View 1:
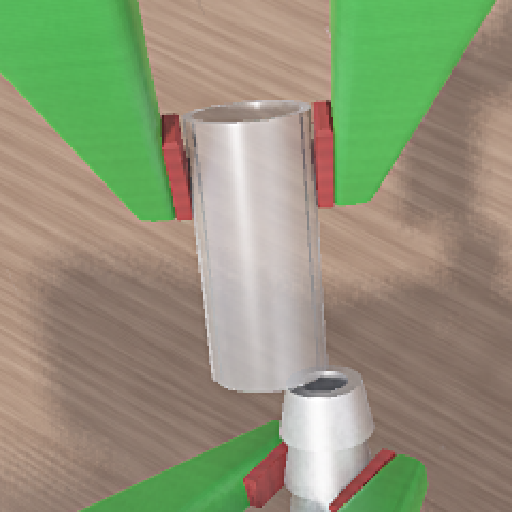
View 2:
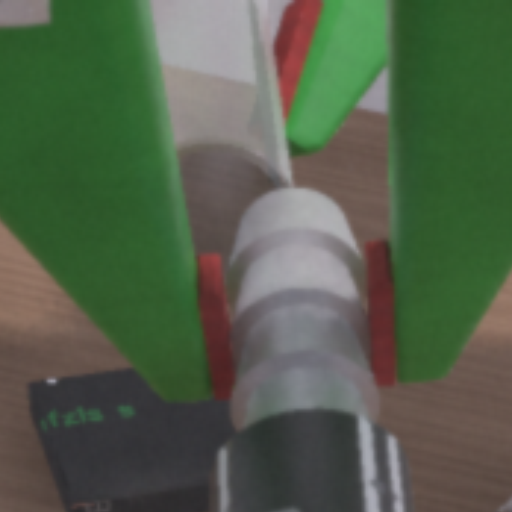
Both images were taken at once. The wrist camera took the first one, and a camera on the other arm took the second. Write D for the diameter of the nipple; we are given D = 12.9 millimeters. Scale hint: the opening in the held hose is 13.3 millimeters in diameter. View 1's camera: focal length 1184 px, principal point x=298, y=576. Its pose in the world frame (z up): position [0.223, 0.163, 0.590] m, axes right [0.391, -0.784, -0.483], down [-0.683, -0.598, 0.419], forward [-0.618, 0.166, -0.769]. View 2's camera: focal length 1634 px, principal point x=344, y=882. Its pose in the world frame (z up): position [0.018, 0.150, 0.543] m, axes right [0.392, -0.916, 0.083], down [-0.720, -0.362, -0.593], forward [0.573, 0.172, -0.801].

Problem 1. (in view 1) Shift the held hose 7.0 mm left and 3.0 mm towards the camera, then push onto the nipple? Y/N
No. That move goes the wrong way. Swing the held hose's back end 4 degrees towards the camera, pivoting on its leading end. Move the held hose 7.0 mm right and 3.0 mm towards the camera. Then push it straight on.
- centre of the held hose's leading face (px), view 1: x=269, y=371
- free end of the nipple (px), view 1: x=323, y=381
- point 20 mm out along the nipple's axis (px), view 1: x=313, y=231
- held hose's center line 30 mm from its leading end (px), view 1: x=248, y=137
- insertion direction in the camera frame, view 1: [0.07, 0.82, 0.56]
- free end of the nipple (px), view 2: x=293, y=234
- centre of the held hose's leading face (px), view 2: x=211, y=217
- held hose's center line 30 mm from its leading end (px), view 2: x=193, y=33
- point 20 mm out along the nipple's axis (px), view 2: x=283, y=96
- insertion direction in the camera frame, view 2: [0.06, 0.87, -0.49]
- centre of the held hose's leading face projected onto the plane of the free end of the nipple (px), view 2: x=211, y=222
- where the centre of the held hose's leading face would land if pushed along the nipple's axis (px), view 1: x=270, y=376
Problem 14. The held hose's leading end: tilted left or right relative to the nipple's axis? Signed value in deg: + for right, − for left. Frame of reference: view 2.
+2
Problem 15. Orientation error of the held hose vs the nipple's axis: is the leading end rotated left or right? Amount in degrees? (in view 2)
right, 2 degrees
